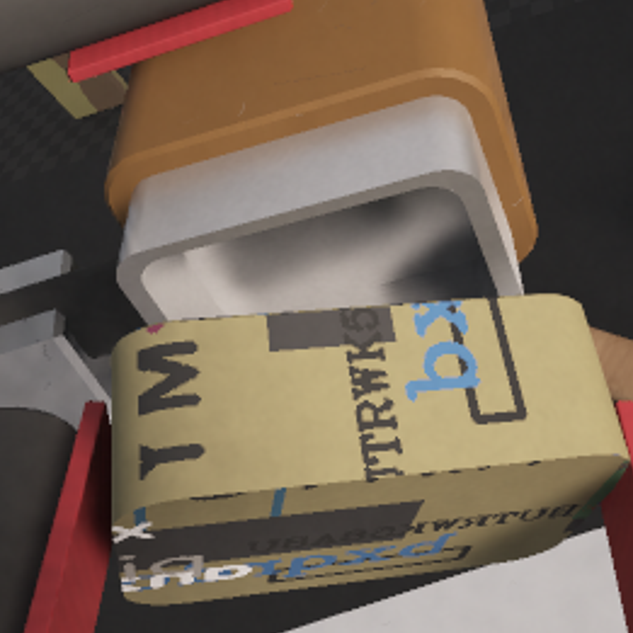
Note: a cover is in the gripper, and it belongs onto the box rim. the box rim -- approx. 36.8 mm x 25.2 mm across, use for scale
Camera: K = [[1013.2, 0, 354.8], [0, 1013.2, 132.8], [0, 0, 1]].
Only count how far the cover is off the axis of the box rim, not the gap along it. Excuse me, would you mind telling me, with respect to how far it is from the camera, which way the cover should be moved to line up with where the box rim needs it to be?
Farther from the camera

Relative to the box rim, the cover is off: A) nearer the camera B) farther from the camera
A

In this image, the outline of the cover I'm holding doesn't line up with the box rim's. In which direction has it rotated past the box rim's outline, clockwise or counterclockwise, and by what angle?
Clockwise, 25°.

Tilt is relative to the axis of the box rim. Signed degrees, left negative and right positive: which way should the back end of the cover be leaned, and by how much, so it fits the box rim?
-7°

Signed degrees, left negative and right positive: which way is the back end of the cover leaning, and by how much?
+7°

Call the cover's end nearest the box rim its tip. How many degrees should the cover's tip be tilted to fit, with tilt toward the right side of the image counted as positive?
7°

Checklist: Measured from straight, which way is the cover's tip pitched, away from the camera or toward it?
The tip is pitched 13° toward the camera.

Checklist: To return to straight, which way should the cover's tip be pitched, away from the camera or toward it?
The tip should be pitched 13° away from the camera.

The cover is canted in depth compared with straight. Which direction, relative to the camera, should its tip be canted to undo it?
Away from the camera

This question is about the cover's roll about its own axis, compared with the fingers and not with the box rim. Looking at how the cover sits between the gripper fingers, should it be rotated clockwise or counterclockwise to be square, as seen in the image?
Counterclockwise

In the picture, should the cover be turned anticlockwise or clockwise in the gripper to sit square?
anticlockwise

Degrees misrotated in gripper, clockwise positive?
+8°

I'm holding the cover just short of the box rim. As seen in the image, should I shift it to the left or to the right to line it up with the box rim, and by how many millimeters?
To the left, 1.3 mm

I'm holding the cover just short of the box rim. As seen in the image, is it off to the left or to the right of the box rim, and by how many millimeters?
To the right, 1.3 mm

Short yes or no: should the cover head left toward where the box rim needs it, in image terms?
Yes
